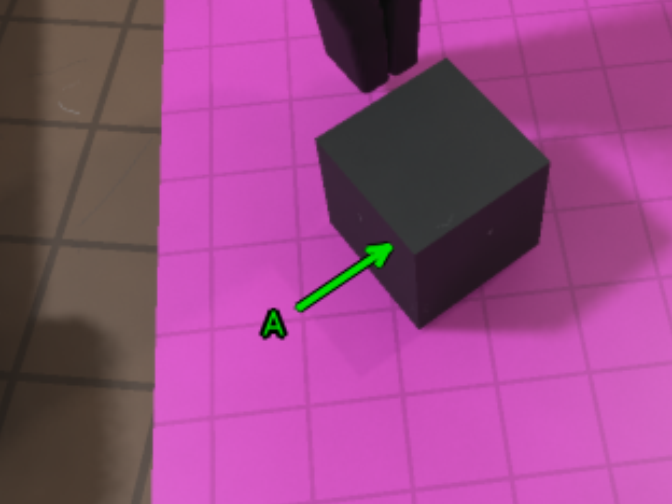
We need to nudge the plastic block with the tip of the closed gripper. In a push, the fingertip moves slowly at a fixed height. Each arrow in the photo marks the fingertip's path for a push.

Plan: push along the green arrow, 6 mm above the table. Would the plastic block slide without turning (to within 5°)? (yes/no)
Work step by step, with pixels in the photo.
The push goes from (299, 307) to (388, 247).
In the photo, it goes mostly right.
The center of mass is at (432, 194). Projected to the push's height, it's at (433, 217).
The push's line passes through the center of mass.
Pushing right, through the center of mass, slides it with almost no turn.
Answer: yes
